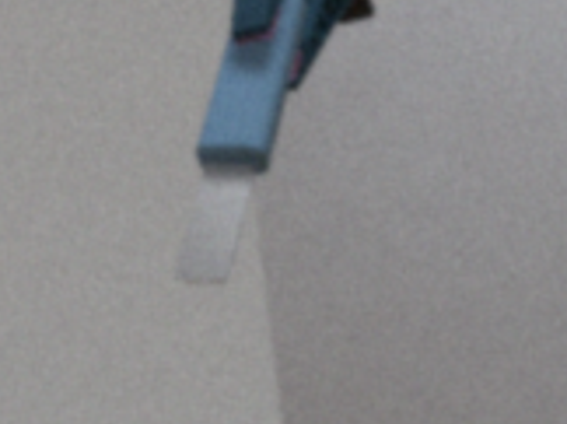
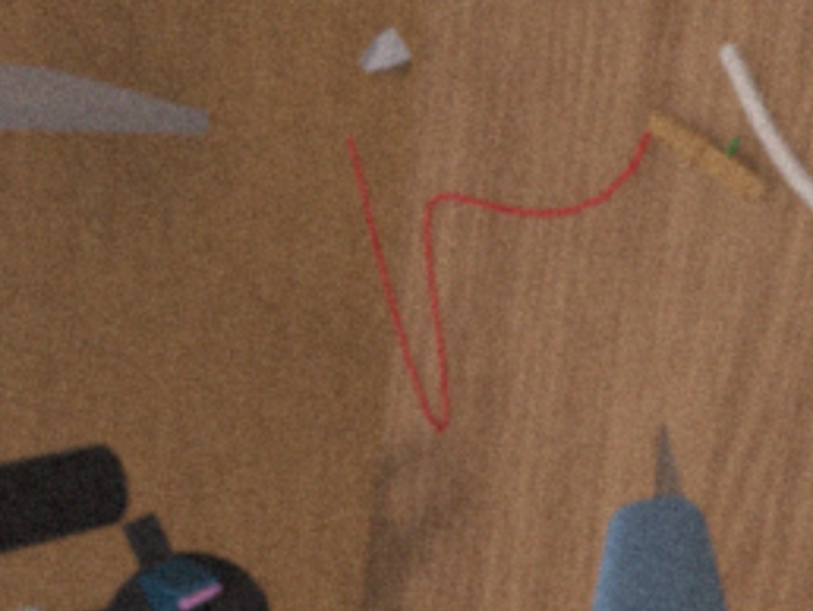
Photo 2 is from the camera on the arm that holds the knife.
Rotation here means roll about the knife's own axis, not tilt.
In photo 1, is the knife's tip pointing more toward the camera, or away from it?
toward
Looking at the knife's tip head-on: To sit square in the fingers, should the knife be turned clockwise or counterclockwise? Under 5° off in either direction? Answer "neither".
counterclockwise
